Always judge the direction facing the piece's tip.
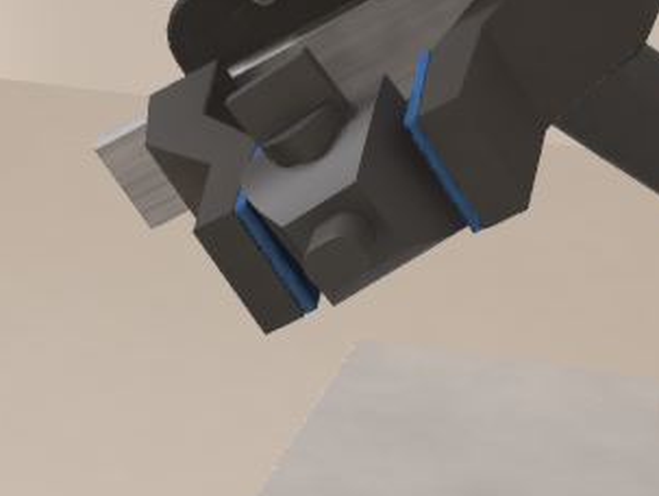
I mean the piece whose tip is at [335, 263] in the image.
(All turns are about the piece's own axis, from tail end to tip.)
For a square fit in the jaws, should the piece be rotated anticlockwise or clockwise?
Clockwise
